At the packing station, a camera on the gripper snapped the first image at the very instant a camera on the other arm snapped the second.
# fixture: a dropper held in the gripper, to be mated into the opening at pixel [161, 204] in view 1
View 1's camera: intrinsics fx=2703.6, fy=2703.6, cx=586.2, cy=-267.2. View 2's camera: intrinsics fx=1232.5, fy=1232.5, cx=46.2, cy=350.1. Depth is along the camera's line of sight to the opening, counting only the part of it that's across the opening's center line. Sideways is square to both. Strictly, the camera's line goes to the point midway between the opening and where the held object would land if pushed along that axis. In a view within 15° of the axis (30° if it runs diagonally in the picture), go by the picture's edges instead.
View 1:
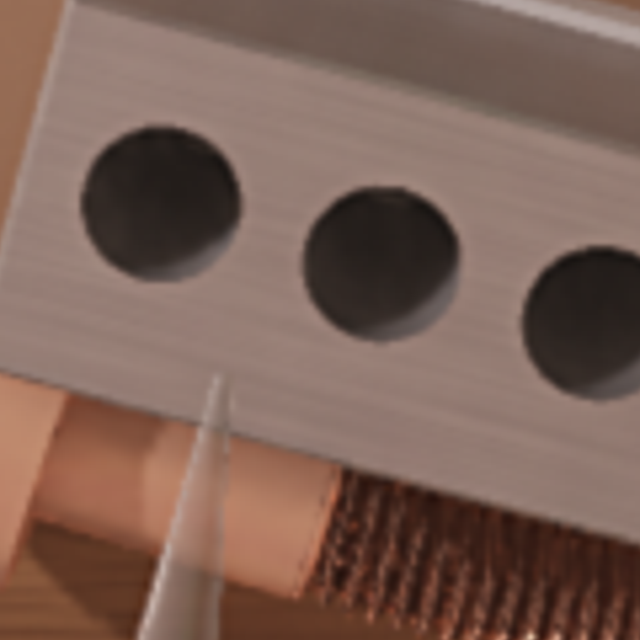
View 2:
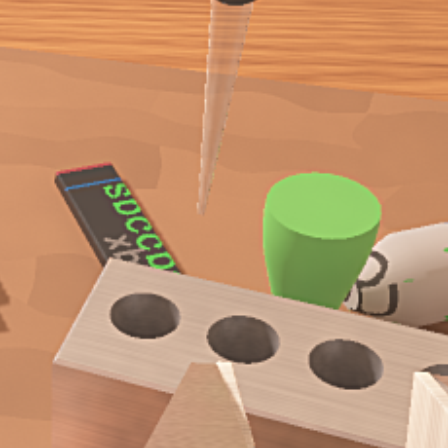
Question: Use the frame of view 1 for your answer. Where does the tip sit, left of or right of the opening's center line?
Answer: right

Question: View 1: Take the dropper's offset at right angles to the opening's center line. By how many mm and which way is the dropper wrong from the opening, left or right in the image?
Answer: 10 mm right

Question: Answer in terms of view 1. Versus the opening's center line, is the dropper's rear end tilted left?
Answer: no

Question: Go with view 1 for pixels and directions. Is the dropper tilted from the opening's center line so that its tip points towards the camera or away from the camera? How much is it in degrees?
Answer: towards, 10°

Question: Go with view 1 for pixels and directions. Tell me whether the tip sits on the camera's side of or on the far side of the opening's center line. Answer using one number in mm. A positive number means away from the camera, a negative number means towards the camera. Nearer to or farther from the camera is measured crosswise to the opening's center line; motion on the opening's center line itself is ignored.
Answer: 2

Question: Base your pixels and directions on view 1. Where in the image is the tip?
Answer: (223, 377)

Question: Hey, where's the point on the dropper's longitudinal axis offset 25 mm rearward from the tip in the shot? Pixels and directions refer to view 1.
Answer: (190, 572)

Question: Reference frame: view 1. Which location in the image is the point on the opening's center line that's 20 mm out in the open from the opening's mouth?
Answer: (127, 272)

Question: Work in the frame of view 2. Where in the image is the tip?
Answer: (201, 212)

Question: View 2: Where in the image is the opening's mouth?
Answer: (145, 315)

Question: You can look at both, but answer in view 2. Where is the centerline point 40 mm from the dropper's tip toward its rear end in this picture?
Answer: (229, 21)

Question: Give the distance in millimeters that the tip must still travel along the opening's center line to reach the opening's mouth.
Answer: 28 mm

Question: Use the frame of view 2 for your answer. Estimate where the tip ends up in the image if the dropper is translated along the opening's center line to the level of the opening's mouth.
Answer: (188, 336)

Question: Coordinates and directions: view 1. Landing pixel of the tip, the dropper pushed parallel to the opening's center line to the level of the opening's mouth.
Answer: (259, 268)

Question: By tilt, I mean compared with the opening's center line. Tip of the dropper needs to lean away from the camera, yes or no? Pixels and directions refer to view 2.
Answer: No

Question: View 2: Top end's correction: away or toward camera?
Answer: away

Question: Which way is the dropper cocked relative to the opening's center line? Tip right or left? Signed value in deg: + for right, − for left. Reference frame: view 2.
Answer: -1
